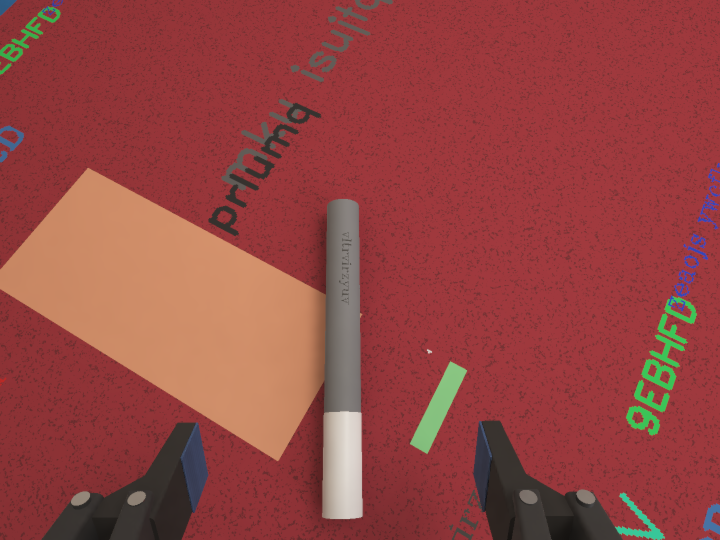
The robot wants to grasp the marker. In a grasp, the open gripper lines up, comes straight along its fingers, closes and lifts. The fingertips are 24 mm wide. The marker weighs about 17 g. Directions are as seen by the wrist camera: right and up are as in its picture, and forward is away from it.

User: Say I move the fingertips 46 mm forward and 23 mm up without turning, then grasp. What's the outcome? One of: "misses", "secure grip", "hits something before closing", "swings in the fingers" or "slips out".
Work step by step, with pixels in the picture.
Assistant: Open fingertips: (236, 356) and (449, 354)
Their height above the table: 16 mm
Way in: clear.
The fingers overlap it by 11 mm from their tips.
Width at the pads: 15 mm
Once gripped, the pads press on it head-on.
Weight: about 17 g
Center of mass: (342, 345)
The pads can hold that.
Answer: secure grip

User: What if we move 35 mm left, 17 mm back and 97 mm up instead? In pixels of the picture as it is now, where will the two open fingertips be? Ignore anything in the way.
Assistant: (69, 151) and (373, 147)

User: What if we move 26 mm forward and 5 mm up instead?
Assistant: (225, 410) and (459, 409)

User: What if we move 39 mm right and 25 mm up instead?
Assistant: (317, 374) and (590, 372)
